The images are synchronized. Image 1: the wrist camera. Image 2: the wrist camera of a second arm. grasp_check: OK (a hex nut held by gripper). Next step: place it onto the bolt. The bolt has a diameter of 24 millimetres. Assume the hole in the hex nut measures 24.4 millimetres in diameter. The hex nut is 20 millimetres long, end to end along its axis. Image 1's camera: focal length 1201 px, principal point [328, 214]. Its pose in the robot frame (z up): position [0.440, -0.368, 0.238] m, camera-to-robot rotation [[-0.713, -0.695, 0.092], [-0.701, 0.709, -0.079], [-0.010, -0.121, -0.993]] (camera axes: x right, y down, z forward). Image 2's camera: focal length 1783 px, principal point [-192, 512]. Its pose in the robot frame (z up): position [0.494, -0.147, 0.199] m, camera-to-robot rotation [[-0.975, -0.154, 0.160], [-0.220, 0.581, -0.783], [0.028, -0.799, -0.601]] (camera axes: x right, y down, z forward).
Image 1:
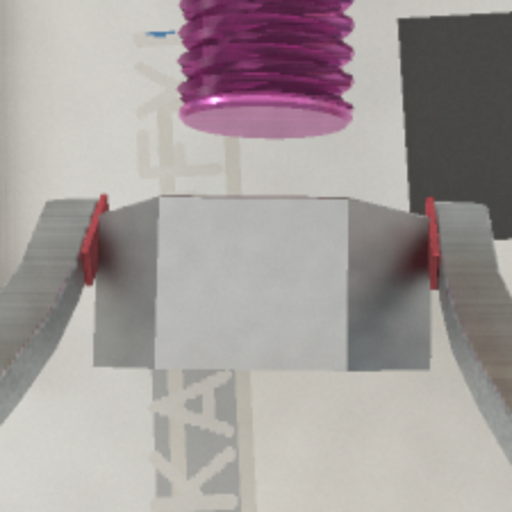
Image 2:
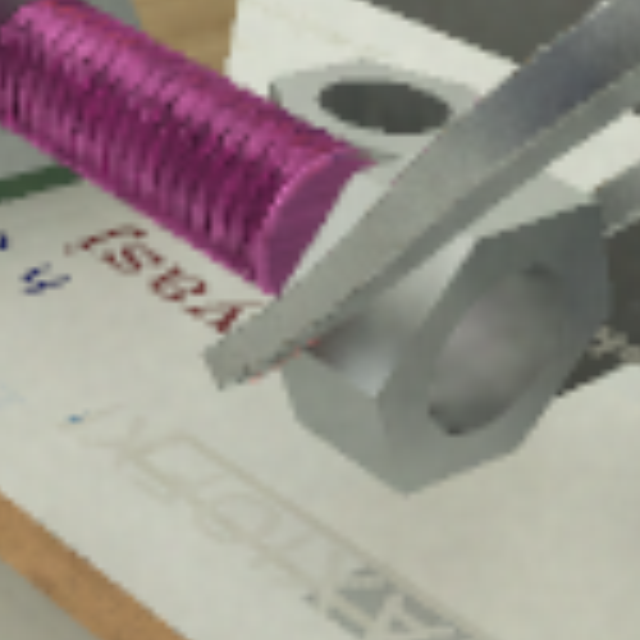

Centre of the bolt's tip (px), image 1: [265, 123]
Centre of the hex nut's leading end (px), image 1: [264, 215]
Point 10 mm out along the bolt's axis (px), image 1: [264, 198]
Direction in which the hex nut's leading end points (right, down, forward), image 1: [0.01, -0.99, 0.12]
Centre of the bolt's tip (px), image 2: [324, 230]
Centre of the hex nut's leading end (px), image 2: [382, 283]
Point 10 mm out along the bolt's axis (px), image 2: [376, 260]
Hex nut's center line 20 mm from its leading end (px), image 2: [496, 350]
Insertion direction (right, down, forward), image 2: [-0.52, -0.53, 0.68]
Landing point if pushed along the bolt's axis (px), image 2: [320, 245]
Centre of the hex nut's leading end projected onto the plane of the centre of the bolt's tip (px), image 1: [265, 127]
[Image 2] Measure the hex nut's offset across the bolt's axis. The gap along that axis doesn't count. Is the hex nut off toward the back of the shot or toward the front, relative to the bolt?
Toward the back
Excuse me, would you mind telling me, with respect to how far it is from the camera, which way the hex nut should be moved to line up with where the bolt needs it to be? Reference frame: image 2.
Nearer the camera
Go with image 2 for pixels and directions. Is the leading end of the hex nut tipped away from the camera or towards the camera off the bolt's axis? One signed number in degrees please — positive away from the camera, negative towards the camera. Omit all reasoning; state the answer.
0
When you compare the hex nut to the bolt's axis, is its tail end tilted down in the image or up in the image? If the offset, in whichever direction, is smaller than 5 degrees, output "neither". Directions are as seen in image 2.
neither
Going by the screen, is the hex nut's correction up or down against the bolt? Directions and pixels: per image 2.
The correction is up on the screen.
